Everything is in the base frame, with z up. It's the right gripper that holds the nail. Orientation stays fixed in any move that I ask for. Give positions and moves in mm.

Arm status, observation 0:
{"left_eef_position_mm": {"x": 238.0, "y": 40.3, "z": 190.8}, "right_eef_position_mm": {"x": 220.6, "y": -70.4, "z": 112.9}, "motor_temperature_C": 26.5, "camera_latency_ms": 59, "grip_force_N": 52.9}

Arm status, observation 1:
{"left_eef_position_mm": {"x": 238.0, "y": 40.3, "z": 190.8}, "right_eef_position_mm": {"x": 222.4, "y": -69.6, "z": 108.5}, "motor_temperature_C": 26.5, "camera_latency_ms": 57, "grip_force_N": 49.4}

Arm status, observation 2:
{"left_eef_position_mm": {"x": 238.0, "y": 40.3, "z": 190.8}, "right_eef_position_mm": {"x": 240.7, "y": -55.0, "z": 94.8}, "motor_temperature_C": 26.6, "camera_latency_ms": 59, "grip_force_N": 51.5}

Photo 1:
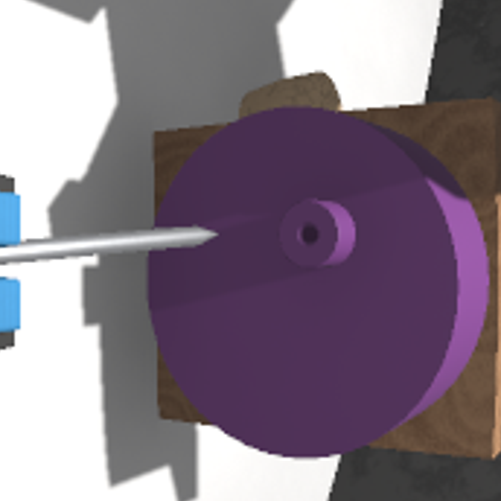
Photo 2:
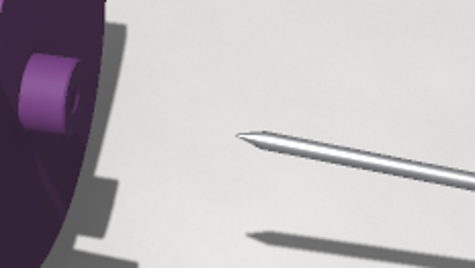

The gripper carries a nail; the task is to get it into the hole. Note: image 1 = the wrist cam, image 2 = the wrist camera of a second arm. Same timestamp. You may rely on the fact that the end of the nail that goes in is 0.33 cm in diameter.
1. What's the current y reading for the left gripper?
40.3 mm

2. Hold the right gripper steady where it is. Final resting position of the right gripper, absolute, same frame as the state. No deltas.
{"x": 240.7, "y": -55.0, "z": 94.8}
